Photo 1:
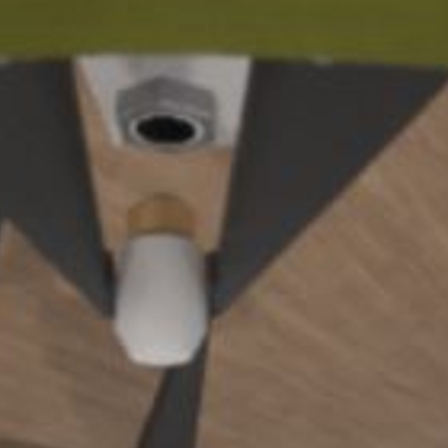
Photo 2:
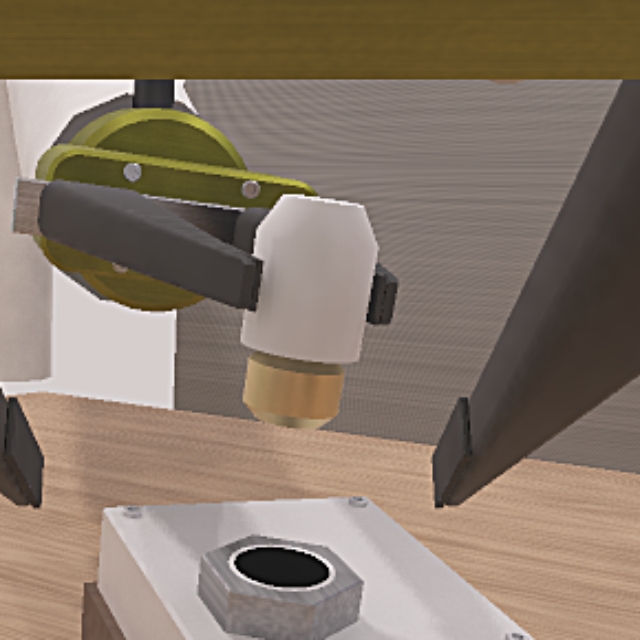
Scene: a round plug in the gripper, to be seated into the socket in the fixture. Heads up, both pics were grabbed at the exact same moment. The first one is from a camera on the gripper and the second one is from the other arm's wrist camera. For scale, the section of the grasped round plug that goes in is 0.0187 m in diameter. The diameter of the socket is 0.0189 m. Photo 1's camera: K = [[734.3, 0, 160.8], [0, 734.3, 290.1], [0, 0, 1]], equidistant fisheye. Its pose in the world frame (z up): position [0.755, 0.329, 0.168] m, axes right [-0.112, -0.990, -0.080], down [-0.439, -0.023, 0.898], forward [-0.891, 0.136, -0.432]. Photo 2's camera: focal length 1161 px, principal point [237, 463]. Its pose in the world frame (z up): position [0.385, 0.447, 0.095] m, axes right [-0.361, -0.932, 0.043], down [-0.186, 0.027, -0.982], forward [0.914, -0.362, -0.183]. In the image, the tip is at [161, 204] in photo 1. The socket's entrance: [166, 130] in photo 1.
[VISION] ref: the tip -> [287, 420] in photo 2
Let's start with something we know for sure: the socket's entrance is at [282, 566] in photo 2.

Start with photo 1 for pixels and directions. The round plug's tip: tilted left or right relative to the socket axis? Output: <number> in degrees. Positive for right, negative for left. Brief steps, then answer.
Tip at [161, 204]
30 mm back along its center line: [161, 310]
If it were straight, that would be at [154, 312]
The difference has a component of 6.8 px right
At about 3.92 px/mm, that's 6.8 / 3.92 = 1.7 mm
Its rear end leans asin(1.7 / 30) = 3° that way, so its tip points left
Final answer: -3
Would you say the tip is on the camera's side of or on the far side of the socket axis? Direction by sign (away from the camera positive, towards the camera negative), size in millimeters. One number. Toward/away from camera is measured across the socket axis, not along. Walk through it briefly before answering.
Photo 1: tip at [161, 204], socket at [166, 130]
Photo 2: tip at [287, 420], socket at [282, 566]
Let g be the gap along the axis, d the offset away from photo 1's camera, and s the offset to the right in photo 1
s ≈ 0.0 mm
In photo 1 it looks 20.1 mm out along the axis: 0.88 g + 0.48 d = 20.1
In photo 2 it looks 28.3 mm out along the axis: 0.91 g - 0.4 d + 0.12 s = 28.3
Solving: g = 27.4 mm, d = -8.4 mm
Final answer: -8.4
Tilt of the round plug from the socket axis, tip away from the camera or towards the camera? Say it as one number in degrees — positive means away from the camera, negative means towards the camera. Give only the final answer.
4
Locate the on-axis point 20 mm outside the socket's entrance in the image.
[162, 192]
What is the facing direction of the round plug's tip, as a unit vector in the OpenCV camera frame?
[0.00, -0.94, 0.34]
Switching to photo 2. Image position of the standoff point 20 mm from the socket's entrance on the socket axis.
[294, 471]
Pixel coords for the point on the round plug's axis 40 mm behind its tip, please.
[321, 211]
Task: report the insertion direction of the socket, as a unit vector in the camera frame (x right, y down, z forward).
[-0.10, 0.94, 0.34]
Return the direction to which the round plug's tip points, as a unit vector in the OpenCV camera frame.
[-0.15, 0.95, 0.26]
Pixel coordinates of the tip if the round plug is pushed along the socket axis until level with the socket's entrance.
[271, 548]
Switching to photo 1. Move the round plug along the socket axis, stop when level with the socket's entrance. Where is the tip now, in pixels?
[167, 116]
